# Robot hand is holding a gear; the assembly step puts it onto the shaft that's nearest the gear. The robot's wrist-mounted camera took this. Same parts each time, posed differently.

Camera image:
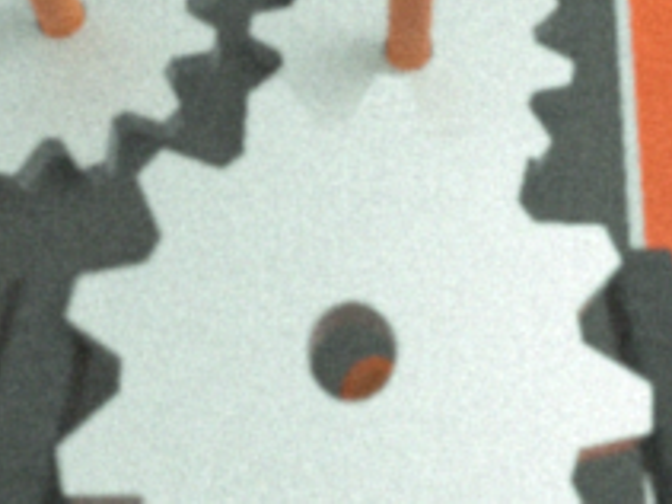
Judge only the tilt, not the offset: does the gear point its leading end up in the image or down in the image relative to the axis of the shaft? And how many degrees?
0°
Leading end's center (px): (352, 372)
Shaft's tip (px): (376, 394)
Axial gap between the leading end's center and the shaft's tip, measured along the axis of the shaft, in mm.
Unclear from nearly end-on: roughly 0 to 15 mm. A look from the side would settle it.

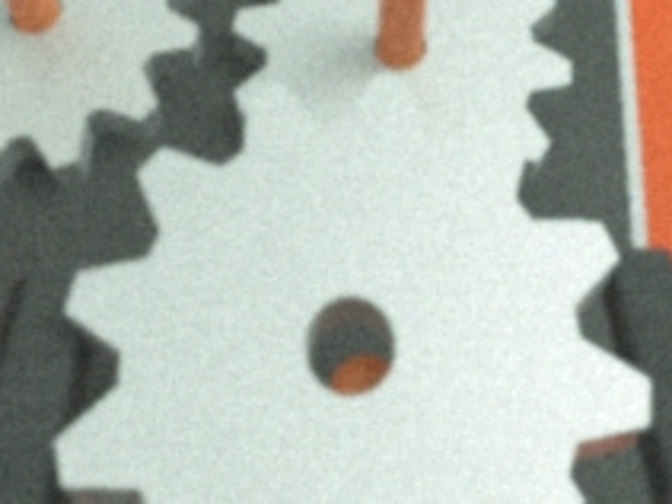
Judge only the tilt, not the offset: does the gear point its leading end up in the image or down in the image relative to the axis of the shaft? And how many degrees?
0°
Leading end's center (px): (350, 369)
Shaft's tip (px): (367, 394)
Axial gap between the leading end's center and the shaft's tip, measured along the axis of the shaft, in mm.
Unclear from nearly end-on: roughly 0 to 4 mm. A look from the side would settle it.

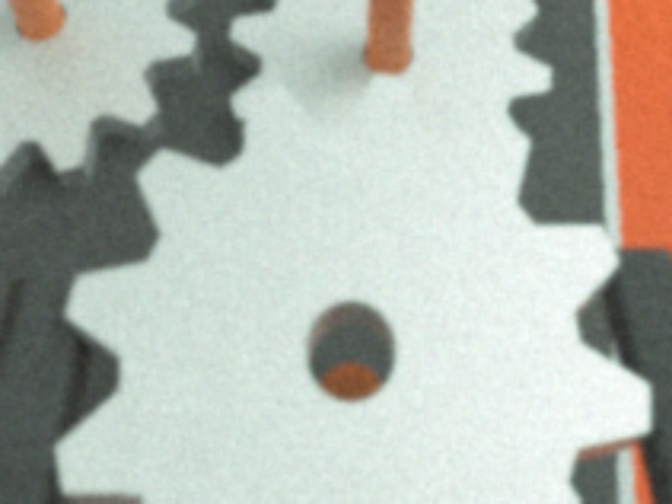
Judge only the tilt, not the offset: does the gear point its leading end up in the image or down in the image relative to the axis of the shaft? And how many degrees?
0°
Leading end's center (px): (350, 371)
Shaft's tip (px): (350, 400)
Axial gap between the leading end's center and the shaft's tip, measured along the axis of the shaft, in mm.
Unclear from nearly end-on: roughly 1 to 15 mm. A look from the side would settle it.

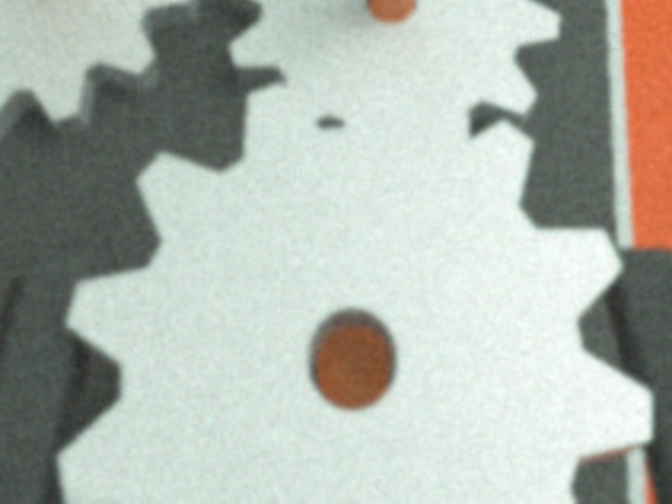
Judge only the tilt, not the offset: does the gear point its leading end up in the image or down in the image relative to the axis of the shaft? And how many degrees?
0°
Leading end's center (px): (352, 374)
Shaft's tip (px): (353, 360)
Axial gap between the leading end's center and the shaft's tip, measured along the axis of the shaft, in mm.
Unclear from nearly end-on: roughly 0 to 7 mm. A look from the side would settle it.

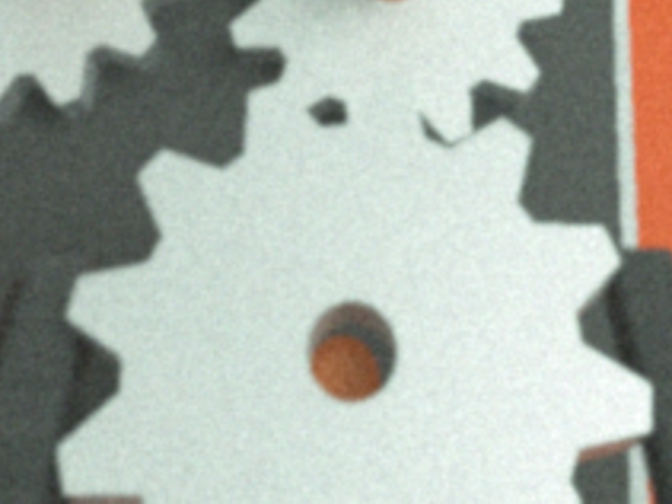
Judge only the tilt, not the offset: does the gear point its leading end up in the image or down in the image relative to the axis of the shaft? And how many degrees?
7° down
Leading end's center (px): (352, 372)
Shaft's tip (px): (341, 376)
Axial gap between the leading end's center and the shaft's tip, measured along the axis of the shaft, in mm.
Unclear from nearly end-on: roughly 0 to 8 mm. A look from the side would settle it.

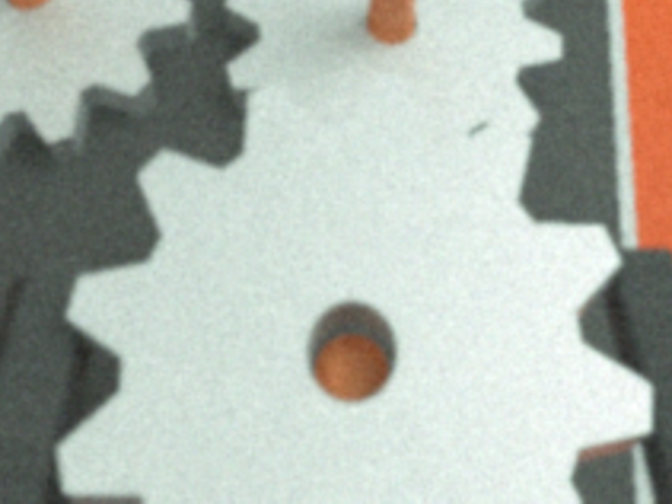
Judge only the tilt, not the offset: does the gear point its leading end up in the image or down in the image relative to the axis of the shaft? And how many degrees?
0°
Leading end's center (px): (352, 371)
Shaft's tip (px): (351, 372)
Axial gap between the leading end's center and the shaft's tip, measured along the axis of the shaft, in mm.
Unclear from nearly end-on: roughly 0 to 4 mm. A look from the side would settle it.

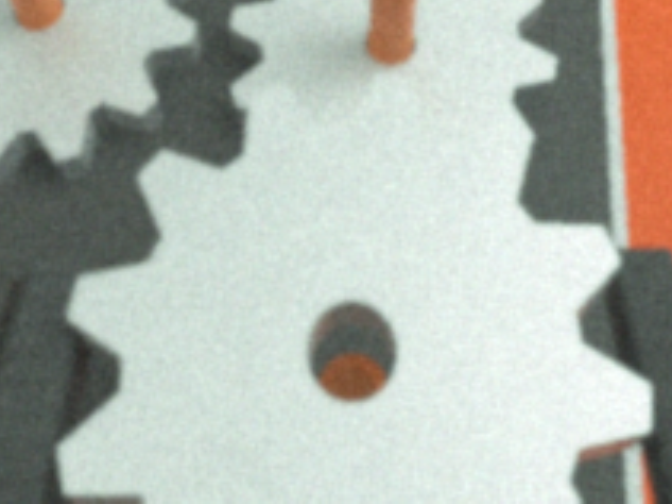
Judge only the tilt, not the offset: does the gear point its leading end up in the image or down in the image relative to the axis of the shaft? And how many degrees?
0°
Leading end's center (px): (352, 372)
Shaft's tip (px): (352, 390)
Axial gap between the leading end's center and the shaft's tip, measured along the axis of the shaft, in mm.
Unclear from nearly end-on: roughly 0 to 12 mm. A look from the side would settle it.
